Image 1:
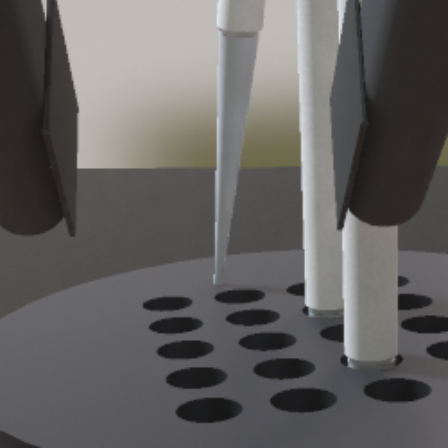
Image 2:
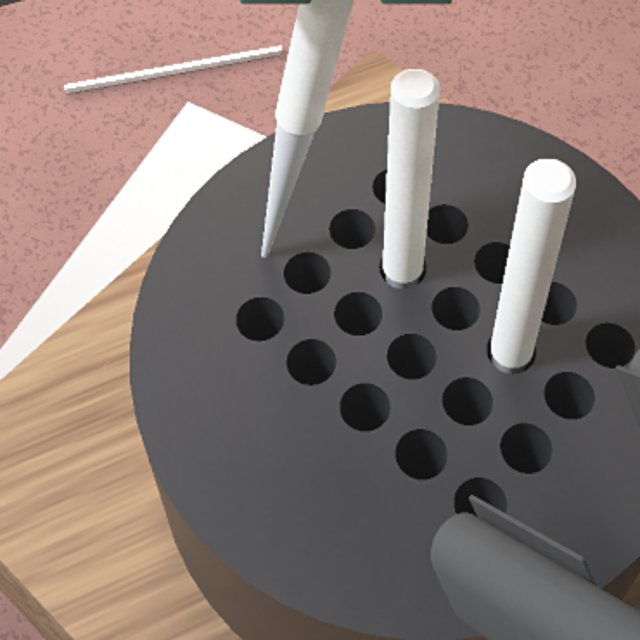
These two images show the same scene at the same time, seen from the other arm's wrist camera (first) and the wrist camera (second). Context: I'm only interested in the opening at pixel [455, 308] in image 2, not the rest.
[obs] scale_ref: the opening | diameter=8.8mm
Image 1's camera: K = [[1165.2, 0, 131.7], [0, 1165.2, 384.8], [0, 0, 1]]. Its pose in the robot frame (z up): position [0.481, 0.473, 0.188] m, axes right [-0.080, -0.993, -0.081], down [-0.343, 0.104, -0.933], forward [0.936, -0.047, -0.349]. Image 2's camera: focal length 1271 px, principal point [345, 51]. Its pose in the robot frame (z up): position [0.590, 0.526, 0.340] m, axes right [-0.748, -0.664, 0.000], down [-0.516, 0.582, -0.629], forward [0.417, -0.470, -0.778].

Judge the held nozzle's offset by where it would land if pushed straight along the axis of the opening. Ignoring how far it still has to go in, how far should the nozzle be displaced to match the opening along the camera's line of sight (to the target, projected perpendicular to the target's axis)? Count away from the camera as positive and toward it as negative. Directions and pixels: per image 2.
-10.2 mm
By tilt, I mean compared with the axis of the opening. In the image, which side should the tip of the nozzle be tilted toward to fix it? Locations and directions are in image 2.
Right
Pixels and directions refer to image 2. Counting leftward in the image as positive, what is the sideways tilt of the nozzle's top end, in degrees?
-10°
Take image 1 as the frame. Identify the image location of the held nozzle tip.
[218, 283]
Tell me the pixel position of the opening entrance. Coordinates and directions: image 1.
[348, 332]
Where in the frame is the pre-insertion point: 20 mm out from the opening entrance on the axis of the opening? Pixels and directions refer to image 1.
[346, 203]
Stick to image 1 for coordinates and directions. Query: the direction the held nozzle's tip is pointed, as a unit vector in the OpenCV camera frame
[-0.04, 0.89, 0.46]
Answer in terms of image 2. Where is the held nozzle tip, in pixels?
[265, 254]
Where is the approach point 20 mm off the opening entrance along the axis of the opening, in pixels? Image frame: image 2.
[463, 252]
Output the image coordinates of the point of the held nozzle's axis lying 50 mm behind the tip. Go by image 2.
[303, 95]
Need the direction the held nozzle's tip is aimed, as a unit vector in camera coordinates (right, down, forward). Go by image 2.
[-0.17, 0.62, 0.76]
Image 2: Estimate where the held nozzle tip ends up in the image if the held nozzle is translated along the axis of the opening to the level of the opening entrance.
[265, 255]
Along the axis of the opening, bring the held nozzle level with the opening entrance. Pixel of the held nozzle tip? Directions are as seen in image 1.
[218, 284]
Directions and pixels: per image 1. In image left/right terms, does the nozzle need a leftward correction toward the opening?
No
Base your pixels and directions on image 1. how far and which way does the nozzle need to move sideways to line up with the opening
21.0 mm right
